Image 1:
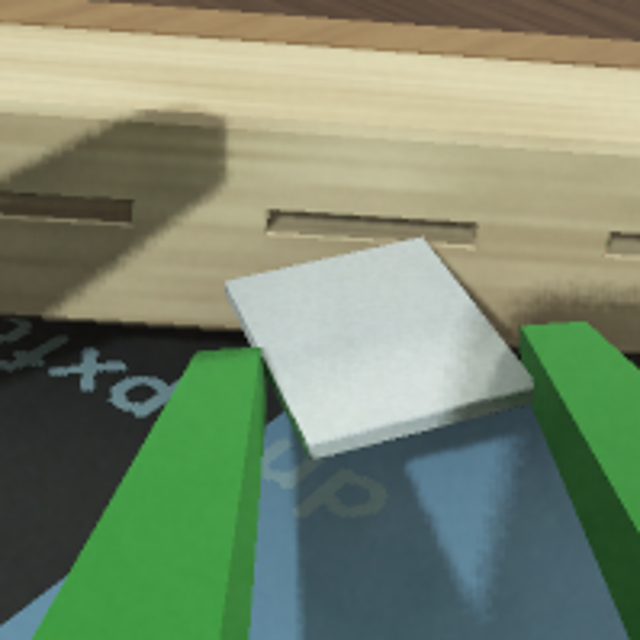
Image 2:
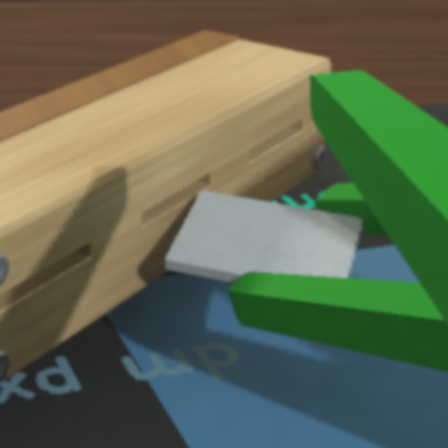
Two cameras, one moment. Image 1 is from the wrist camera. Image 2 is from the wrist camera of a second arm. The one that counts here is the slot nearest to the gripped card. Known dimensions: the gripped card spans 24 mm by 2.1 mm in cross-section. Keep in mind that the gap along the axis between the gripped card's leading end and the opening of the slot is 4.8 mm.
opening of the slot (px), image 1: (372, 229)
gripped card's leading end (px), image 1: (325, 265)
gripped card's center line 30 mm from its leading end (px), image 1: (418, 411)
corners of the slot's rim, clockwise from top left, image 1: (268, 211), (477, 225), (474, 246), (266, 233)
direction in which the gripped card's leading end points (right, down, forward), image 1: [-0.30, -0.48, 0.82]
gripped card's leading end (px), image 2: (183, 227)
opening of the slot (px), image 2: (178, 198)
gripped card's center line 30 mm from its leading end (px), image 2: (341, 257)
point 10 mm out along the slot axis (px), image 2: (222, 212)
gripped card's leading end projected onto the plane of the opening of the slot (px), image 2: (162, 220)
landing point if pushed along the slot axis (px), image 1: (323, 246)

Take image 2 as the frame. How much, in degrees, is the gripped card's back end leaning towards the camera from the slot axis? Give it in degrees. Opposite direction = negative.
-14

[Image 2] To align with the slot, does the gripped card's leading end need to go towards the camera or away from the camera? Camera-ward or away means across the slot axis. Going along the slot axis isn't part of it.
away

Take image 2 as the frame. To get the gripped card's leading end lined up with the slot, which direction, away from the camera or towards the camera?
away

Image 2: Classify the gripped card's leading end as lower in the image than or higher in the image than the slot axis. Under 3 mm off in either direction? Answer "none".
lower

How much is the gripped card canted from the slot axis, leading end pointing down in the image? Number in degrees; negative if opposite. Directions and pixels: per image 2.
8

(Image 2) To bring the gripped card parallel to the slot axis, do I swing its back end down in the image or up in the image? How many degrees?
down, 8 degrees

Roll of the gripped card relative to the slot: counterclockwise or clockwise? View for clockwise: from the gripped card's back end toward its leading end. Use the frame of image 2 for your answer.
counterclockwise

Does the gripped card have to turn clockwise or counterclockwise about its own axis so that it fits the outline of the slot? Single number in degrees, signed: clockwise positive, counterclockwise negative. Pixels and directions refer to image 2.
9

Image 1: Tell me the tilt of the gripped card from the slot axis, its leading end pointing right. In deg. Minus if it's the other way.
-16

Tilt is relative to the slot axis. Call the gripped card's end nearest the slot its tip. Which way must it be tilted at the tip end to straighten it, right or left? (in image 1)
right
